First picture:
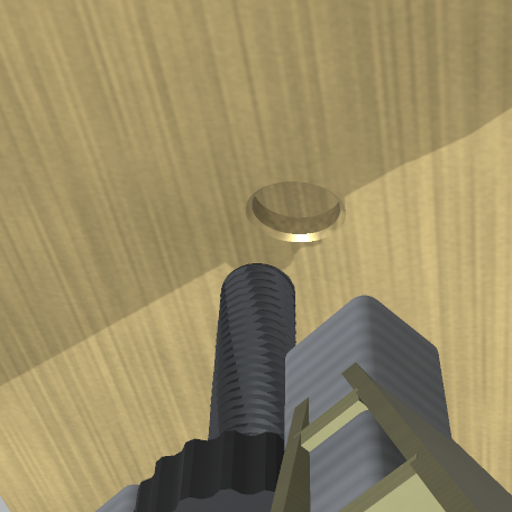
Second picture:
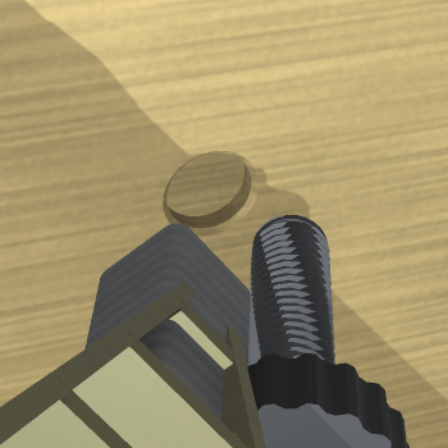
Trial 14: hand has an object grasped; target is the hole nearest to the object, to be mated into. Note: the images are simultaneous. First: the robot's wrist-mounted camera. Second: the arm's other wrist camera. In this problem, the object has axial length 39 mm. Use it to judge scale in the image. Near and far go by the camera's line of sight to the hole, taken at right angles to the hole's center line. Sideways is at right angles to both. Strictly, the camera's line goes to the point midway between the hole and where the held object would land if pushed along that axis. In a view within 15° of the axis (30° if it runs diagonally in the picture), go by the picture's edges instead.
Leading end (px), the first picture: (257, 292)
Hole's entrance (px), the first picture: (295, 212)
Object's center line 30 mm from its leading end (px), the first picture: (249, 499)
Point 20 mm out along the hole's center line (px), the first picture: (283, 384)
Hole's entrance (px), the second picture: (211, 194)
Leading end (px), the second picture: (290, 246)
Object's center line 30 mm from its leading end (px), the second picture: (291, 433)
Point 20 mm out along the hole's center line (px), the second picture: (279, 313)
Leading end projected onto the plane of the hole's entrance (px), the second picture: (273, 218)
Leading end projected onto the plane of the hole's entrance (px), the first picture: (261, 252)
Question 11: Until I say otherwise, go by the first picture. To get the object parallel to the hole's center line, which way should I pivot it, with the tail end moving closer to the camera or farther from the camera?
Farther
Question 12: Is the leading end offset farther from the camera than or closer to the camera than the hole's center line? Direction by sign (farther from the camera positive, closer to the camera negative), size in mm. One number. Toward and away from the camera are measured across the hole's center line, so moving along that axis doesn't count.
7.5
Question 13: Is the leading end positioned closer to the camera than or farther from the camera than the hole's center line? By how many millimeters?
Farther, 7.5 mm
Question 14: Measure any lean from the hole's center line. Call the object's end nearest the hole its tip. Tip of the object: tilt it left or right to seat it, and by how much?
Right by 2°
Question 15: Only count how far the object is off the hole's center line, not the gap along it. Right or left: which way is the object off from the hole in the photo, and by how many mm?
Left, 3.2 mm
